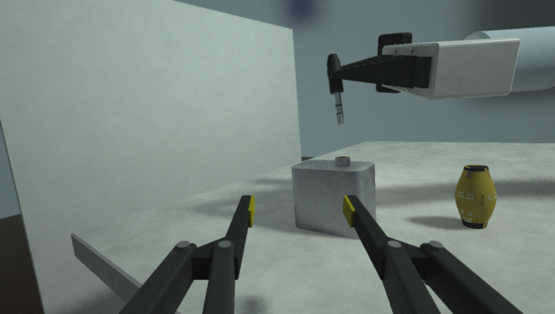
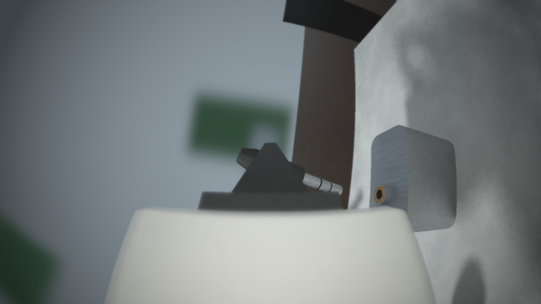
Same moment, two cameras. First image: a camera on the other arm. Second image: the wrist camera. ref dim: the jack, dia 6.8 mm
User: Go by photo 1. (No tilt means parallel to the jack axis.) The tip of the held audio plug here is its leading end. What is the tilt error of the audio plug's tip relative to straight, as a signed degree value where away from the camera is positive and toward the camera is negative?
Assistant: -14°
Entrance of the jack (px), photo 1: [342, 157]
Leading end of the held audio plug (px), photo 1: [340, 124]
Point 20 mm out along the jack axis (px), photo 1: [341, 136]
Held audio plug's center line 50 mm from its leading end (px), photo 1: [334, 71]
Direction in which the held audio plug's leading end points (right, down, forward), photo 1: [0.10, 0.99, -0.10]
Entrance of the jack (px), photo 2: [379, 194]
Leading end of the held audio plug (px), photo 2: [340, 191]
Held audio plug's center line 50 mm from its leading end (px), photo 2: [266, 165]
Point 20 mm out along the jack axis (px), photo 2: [354, 192]
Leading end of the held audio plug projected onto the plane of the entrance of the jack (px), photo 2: [379, 194]
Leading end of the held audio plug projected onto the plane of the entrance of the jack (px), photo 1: [342, 157]
